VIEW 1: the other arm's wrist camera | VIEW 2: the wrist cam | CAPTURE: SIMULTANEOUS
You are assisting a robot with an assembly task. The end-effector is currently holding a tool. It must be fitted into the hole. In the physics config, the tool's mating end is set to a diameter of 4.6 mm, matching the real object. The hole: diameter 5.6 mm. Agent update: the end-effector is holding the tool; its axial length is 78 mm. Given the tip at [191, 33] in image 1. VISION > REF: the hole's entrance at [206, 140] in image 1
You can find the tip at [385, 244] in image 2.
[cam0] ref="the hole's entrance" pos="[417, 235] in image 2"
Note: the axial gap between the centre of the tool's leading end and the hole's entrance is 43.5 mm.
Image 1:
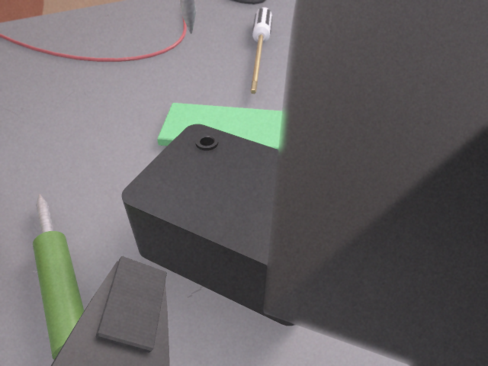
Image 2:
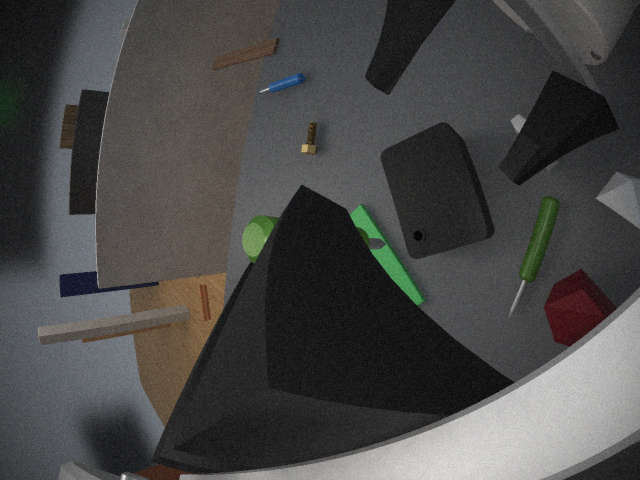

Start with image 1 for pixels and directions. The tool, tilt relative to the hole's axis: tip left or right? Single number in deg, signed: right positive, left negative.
1
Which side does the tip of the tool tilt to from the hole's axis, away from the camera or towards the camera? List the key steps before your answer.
If it were straight, the tool would be seen about 66° from end-on
It's seen about 59° from end-on
Its back end leans 66 - 59 = 7° towards the camera, so its tip points away from the camera
Answer: away
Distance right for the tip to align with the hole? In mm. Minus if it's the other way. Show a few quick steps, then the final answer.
Tip at [191, 33], hole at [206, 140]
Gap along the axis ≈ 43.5 mm
Pushed straight in, it lands at [200, 140]
Its miss has a component of 6.4 px left
Scale that way ≈ 2.52 px/mm
Offset = 6.4 / 2.52 = 2.5 mm
Answer: 2.5
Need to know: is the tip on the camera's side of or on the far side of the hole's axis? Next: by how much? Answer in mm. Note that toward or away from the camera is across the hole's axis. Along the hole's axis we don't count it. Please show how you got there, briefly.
Image 1: tip at [191, 33], hole at [206, 140]
Image 2: tip at [385, 244], hole at [417, 235]
Let g be the gap along the axis, d the offset away from image 1's camera, and s the offset to the right in image 1
s ≈ -2.6 mm
In image 1 it looks 34.0 mm out along the axis: 0.77 g + 0.63 d + 0.01 s = 34.0
In image 2 it looks 2.2 mm across the axis (down is positive): 0.7 d - 0.71 s = 2.2
Solving: g = 43.8 mm, d = 0.5 mm
Answer: far side, 0.5 mm
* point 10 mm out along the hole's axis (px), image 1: [205, 120]
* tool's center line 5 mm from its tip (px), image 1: [189, 18]
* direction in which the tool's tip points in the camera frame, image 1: [0.00, 0.61, 0.80]
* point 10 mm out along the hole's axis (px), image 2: [411, 236]
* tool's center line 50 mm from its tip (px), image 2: [321, 242]
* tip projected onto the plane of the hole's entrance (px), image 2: [420, 239]
